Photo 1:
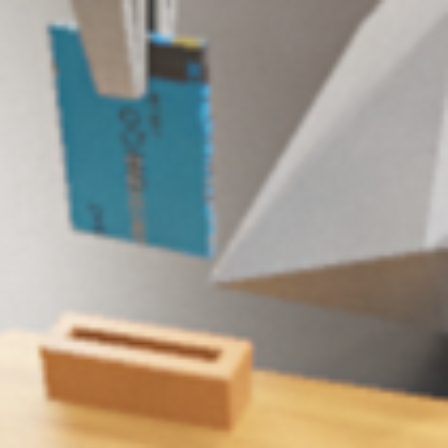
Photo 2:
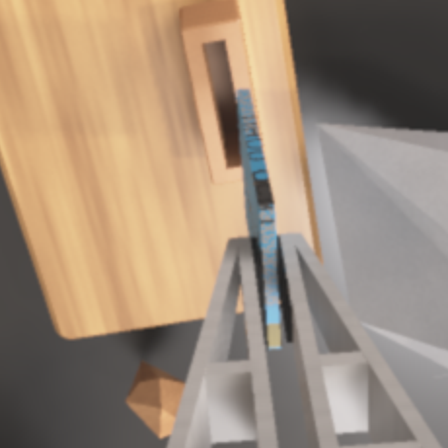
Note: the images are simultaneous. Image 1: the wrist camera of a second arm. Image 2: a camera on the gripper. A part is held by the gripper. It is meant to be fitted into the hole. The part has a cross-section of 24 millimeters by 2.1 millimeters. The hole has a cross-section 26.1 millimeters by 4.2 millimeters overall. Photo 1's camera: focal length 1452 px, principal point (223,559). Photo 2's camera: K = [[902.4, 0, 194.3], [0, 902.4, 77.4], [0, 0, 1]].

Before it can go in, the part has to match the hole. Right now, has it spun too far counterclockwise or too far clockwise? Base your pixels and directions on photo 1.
clockwise

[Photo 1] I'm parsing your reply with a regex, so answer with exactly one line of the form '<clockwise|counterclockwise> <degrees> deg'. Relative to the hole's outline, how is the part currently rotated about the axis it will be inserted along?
clockwise 6 deg

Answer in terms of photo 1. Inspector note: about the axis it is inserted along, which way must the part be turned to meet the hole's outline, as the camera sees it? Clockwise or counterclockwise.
counterclockwise

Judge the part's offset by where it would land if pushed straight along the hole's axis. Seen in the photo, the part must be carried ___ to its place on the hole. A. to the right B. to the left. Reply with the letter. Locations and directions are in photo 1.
B

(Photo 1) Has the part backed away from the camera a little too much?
Yes

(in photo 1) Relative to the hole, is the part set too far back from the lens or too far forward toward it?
Too far back from the lens, 2.3 mm.
